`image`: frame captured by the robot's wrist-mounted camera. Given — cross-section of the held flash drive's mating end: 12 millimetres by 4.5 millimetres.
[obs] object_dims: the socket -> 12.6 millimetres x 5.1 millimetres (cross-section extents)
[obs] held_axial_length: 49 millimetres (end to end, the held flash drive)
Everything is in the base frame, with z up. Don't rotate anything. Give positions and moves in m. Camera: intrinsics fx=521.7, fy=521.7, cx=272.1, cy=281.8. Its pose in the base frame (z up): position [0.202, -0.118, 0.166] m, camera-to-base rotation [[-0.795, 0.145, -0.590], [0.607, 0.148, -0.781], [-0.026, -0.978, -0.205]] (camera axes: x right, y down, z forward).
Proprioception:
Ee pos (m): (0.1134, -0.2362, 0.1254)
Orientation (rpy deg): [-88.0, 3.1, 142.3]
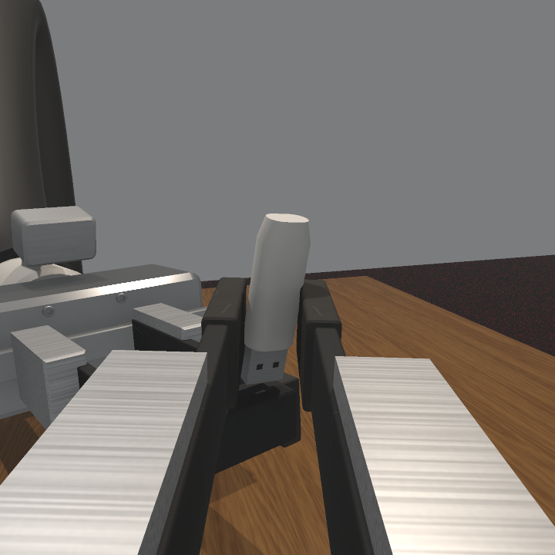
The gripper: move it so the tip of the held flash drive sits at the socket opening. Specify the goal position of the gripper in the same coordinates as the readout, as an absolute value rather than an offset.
(0.1167, -0.2373, 0.1220)
